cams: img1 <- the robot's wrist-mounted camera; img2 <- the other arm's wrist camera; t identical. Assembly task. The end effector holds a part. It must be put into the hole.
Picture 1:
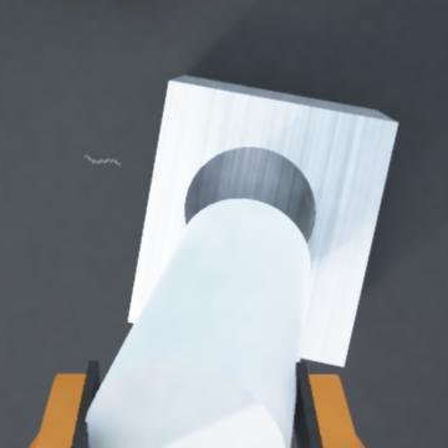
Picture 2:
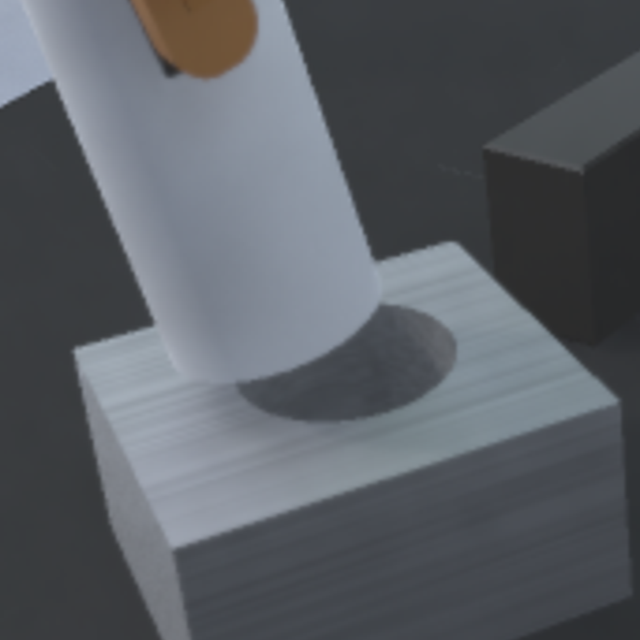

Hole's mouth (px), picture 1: (249, 211)
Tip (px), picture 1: (243, 260)
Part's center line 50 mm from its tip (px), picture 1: (189, 432)
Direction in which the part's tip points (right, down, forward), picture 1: [0.20, -0.29, 0.93]
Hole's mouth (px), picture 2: (345, 359)
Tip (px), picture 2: (275, 318)
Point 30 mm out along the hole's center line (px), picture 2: (313, 129)
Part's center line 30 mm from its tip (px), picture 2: (186, 87)
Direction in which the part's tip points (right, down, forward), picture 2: [0.28, 0.87, 0.41]
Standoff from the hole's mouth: 8 mm
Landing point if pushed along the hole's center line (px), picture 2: (285, 379)
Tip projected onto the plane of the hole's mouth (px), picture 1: (244, 248)
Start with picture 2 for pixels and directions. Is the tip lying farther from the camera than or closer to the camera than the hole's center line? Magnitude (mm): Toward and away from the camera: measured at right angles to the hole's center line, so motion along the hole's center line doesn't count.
Closer, 2 mm
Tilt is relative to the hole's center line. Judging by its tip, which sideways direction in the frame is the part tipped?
Right
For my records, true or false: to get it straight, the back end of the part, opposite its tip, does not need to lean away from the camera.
True
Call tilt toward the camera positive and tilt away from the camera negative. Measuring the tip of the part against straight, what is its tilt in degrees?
+2°
